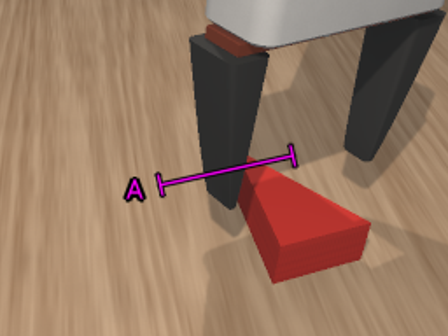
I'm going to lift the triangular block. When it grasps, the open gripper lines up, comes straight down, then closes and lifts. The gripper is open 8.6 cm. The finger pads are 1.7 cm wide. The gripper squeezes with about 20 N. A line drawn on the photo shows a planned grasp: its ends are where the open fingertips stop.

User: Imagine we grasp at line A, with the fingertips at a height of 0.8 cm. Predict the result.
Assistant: It's held firmly, and lifts cleanly.
